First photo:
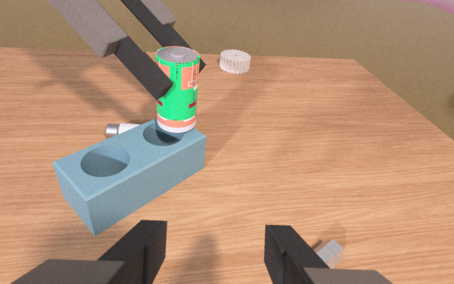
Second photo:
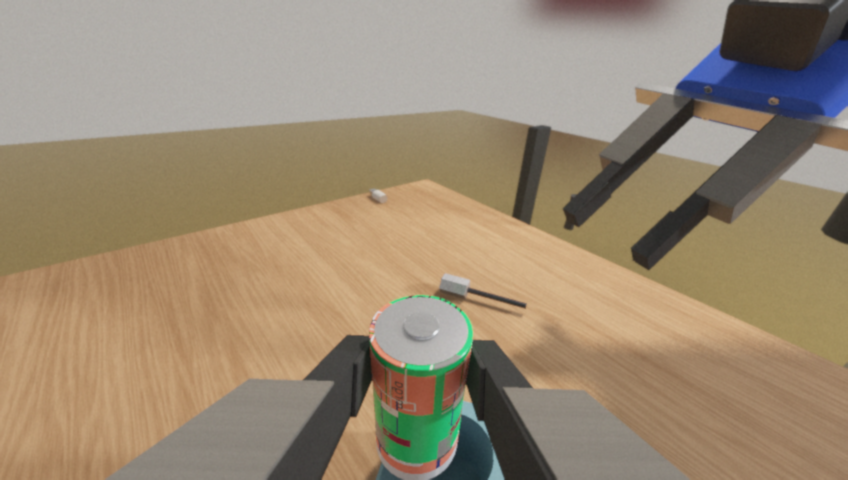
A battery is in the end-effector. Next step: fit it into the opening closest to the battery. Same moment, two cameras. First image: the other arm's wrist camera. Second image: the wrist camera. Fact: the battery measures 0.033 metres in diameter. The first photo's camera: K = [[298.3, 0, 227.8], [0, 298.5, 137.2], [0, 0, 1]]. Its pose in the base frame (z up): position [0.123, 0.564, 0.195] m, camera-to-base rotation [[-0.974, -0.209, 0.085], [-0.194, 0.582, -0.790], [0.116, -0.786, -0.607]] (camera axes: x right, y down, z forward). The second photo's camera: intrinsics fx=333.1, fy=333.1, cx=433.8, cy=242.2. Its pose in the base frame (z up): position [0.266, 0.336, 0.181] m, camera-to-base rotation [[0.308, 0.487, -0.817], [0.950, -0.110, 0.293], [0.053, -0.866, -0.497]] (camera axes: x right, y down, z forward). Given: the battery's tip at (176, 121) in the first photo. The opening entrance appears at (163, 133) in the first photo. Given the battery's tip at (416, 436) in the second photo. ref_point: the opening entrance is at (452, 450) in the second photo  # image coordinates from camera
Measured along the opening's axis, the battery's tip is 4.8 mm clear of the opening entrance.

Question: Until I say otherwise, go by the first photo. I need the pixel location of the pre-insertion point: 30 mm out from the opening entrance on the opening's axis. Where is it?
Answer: (162, 102)
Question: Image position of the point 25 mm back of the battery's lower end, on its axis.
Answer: (177, 96)
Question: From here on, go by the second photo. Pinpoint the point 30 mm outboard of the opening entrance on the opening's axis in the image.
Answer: (459, 405)
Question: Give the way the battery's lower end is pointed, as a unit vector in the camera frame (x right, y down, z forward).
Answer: [-0.05, 0.87, 0.50]
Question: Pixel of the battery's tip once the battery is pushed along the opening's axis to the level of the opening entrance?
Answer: (416, 443)
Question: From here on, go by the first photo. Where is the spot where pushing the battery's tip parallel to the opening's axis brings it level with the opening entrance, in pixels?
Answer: (176, 126)
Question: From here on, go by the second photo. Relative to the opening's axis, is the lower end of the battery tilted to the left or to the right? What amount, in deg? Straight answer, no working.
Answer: 0°
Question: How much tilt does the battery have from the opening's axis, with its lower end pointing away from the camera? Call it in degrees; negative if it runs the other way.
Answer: 0
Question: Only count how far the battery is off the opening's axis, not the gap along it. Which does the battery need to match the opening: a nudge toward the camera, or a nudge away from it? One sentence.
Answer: It needs a nudge toward the camera.
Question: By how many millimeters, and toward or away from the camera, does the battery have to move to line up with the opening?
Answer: 0.9 mm toward the camera.
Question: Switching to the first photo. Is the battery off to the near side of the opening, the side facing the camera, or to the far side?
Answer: far
